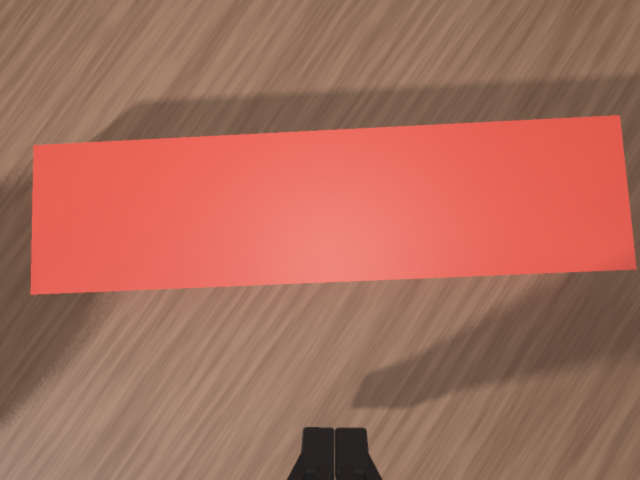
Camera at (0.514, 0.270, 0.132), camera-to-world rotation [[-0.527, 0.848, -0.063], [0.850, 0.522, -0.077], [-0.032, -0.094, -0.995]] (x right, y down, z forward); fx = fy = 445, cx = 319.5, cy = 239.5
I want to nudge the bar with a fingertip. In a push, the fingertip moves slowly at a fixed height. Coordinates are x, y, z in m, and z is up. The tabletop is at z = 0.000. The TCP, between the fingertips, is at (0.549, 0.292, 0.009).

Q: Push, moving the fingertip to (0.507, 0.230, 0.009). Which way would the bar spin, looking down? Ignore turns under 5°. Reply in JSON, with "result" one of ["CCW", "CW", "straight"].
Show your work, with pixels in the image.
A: The push goes from (334, 436) to (227, 183).
In the image, it goes mostly up.
The center of mass is at (325, 209).
The push's line passes left of the center of mass.
Pushing up, left of the center of mass, turns it clockwise.
Answer: {"result": "CW"}

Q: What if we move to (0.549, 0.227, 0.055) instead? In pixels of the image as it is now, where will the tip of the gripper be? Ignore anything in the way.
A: (21, 321)

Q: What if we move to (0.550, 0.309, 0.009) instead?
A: (387, 475)

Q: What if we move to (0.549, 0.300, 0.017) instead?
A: (363, 465)

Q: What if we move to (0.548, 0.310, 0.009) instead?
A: (396, 472)
